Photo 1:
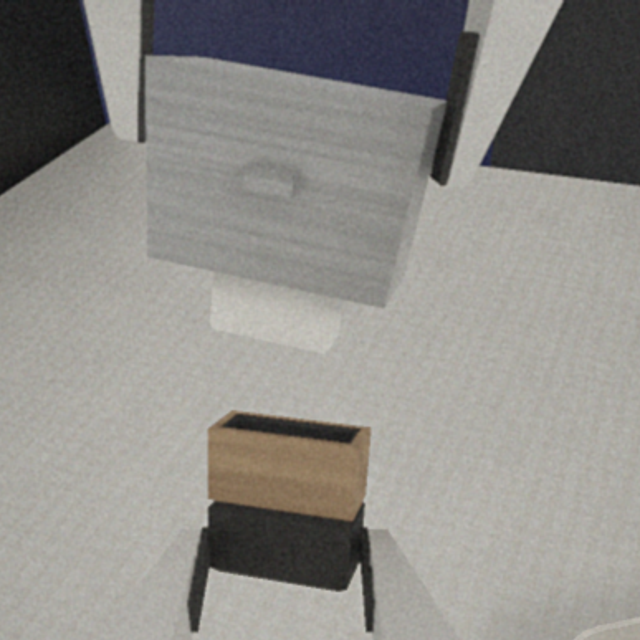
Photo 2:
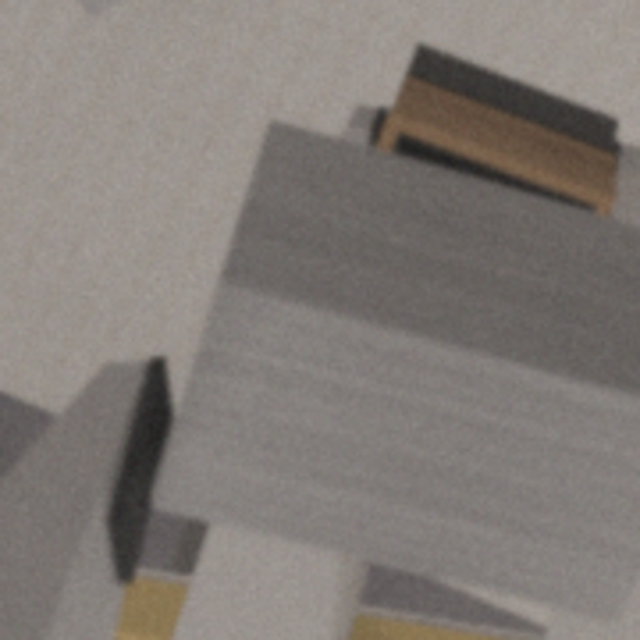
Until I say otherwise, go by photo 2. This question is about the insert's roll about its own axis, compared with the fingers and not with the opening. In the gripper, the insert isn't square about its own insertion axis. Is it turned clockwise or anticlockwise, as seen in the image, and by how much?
clockwise, 19°
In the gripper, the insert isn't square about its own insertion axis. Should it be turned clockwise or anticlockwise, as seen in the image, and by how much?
anticlockwise, 19°
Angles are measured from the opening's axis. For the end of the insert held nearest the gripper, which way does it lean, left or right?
right
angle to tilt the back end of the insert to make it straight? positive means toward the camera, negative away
+8°
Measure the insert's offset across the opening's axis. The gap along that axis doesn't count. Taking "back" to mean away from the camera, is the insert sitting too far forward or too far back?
too far forward
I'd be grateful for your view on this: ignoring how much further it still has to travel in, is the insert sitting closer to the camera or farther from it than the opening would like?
closer
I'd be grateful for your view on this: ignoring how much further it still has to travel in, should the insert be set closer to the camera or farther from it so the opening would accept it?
farther
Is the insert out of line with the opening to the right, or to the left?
left
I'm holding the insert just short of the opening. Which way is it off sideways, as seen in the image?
Left.
